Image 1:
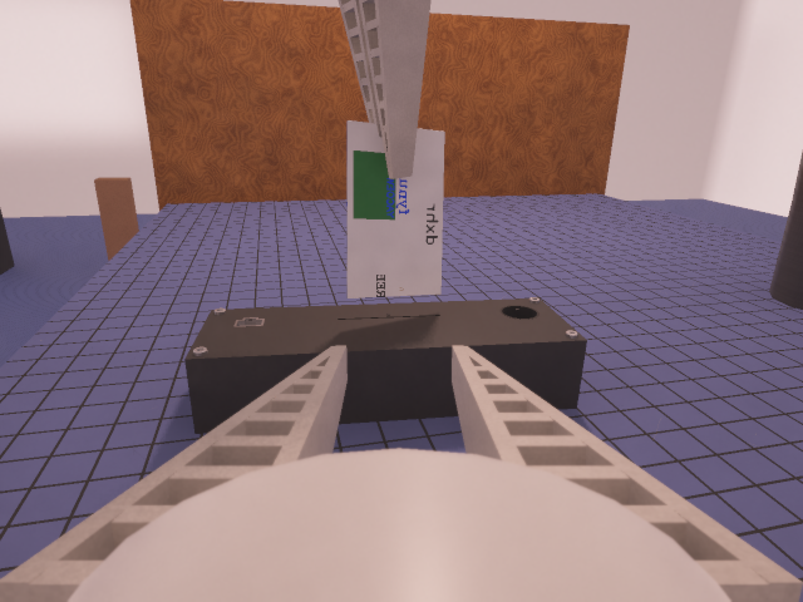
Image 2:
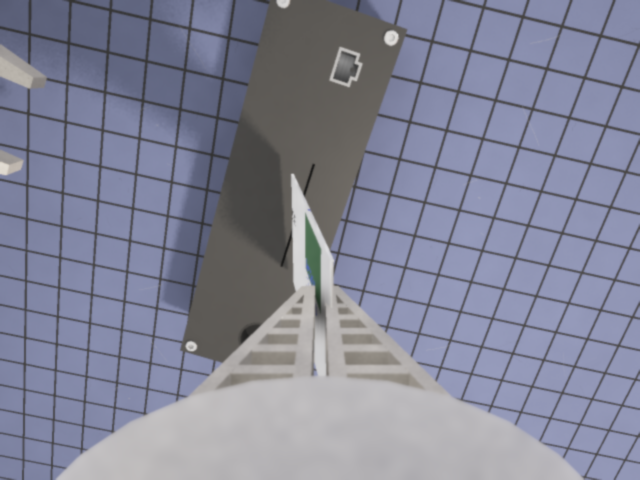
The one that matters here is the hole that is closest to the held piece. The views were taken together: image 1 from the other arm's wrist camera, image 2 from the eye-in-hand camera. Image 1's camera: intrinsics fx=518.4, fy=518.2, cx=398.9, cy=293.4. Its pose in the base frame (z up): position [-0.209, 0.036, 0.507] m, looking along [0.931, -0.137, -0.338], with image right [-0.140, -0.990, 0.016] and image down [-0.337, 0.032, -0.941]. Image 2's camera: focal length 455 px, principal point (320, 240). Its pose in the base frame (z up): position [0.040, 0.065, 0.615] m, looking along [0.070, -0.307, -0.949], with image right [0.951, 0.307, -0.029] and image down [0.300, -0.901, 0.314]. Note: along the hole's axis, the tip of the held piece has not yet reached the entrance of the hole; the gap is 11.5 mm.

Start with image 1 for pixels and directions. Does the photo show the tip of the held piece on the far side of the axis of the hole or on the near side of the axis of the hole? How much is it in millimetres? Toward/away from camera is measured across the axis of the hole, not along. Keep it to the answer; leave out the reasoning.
0.7 mm to the far side
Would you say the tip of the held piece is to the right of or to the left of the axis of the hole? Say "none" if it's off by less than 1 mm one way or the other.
right
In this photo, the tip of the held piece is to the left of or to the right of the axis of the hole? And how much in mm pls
3.3 mm right
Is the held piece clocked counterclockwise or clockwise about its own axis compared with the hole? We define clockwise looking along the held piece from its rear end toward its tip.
counterclockwise
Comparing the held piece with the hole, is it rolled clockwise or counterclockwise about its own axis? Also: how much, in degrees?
18° counterclockwise
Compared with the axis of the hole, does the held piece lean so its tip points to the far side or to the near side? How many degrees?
13° to the near side
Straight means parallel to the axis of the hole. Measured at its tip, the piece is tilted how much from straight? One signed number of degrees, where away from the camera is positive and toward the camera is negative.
-13°
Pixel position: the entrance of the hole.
(389, 317)
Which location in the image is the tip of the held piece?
(395, 296)
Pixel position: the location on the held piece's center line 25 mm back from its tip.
(396, 248)
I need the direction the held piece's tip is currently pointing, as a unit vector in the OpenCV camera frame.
[-0.01, 0.99, 0.11]
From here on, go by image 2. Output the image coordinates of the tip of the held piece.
(293, 230)
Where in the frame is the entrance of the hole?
(296, 217)
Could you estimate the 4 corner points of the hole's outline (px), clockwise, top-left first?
(312, 165), (314, 166), (283, 265), (280, 264)
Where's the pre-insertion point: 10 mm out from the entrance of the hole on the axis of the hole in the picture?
(295, 223)
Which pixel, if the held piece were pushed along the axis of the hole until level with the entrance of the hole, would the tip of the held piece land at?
(295, 223)
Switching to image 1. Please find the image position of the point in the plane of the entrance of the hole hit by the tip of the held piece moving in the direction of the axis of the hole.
(395, 316)
